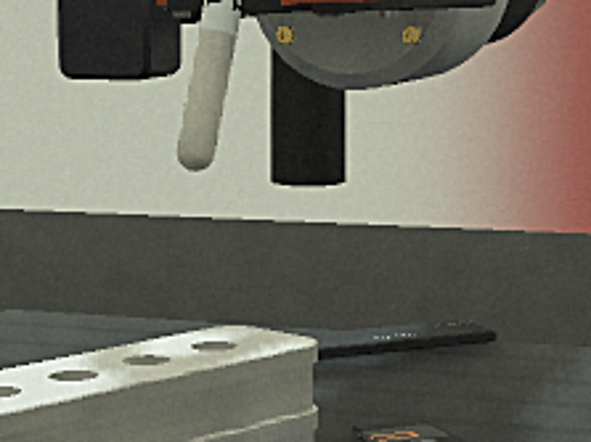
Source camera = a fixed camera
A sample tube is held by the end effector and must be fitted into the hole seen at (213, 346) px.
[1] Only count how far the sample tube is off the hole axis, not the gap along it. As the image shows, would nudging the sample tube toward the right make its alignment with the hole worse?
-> No

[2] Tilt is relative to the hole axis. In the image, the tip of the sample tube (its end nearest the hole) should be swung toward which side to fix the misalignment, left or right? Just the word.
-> right

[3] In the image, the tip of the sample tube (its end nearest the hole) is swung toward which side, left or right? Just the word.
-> left

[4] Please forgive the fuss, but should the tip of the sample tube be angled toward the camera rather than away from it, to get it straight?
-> No

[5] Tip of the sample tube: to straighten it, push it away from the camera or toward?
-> Away
